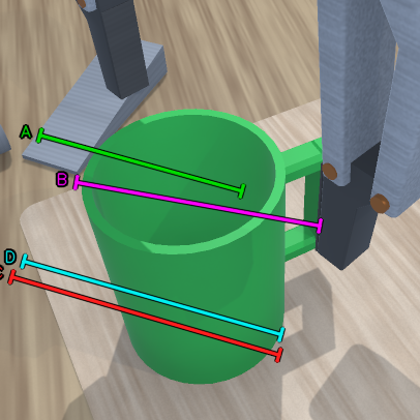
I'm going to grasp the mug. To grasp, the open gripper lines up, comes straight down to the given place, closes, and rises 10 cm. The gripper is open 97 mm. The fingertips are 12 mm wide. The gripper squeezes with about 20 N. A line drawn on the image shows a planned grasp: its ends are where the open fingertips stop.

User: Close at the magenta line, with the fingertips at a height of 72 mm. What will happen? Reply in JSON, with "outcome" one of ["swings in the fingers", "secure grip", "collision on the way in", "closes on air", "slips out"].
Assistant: {"outcome": "secure grip"}
